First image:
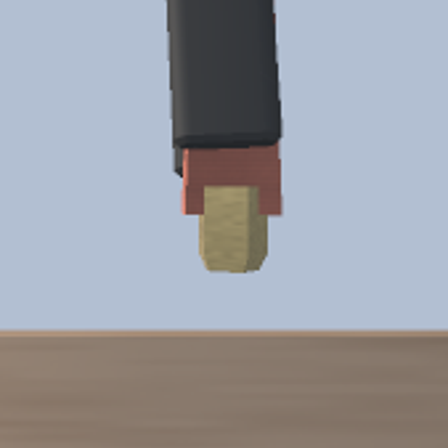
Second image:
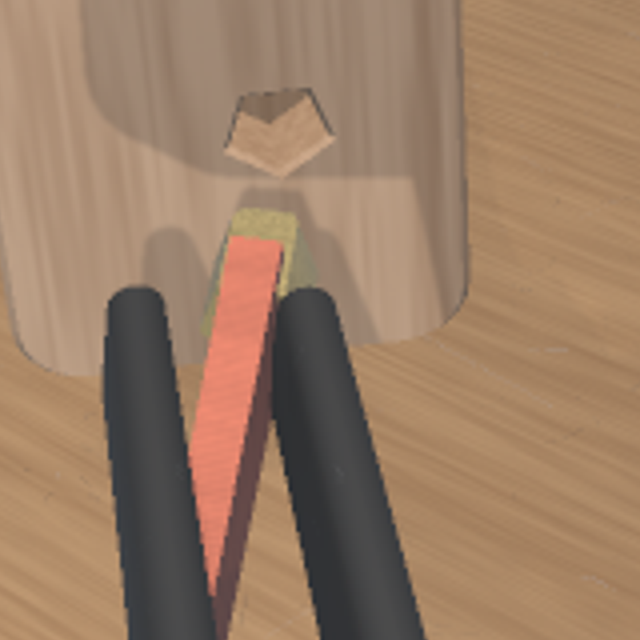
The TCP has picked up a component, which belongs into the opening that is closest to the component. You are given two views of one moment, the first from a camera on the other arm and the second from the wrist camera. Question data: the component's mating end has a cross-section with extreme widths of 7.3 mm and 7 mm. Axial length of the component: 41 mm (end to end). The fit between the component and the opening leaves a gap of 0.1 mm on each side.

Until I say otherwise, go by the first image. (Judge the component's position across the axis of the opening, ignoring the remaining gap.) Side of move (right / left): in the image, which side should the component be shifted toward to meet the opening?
Left
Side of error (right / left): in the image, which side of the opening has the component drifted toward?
Right
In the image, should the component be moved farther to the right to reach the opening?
No
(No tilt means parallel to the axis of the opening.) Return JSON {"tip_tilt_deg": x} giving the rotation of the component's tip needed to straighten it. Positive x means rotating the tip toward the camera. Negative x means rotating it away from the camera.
{"tip_tilt_deg": 16}
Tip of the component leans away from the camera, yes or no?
Yes
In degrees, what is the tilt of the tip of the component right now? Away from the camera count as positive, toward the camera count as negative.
+16°
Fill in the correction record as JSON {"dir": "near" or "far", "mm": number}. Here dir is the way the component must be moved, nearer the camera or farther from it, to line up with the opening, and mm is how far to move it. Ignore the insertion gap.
{"dir": "far", "mm": 1.9}
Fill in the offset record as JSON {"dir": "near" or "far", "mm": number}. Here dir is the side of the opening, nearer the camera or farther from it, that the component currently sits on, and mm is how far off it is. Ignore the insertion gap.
{"dir": "near", "mm": 1.9}
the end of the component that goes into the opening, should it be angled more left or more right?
right
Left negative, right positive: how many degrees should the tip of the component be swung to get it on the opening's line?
3°
